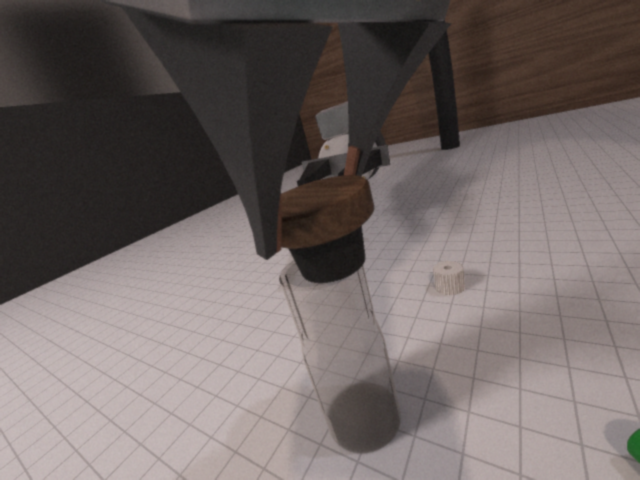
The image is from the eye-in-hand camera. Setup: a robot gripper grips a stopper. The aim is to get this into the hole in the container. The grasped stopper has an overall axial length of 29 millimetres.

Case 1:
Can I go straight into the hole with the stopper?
Not yet. Move the stopper 5 mm to the left and 5 mm away from the viewer. Then slide it straight in.

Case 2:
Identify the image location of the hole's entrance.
[319, 266]

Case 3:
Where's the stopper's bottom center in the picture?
[333, 263]

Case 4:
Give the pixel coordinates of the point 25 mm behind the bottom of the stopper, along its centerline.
[314, 205]

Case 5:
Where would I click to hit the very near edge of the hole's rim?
[324, 284]

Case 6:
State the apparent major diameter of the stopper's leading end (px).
66 px

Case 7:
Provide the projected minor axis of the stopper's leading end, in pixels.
32 px

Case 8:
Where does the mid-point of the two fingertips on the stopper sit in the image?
[314, 220]

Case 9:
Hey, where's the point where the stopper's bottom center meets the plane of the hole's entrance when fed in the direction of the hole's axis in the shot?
[334, 268]

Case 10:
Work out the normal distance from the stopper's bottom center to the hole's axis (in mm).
8 mm
